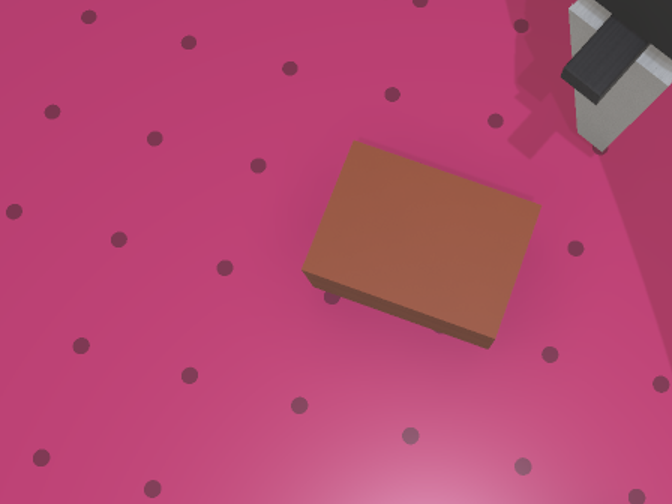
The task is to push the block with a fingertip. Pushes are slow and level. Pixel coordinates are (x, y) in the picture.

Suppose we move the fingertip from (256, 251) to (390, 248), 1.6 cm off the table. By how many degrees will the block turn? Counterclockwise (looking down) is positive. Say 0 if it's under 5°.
0
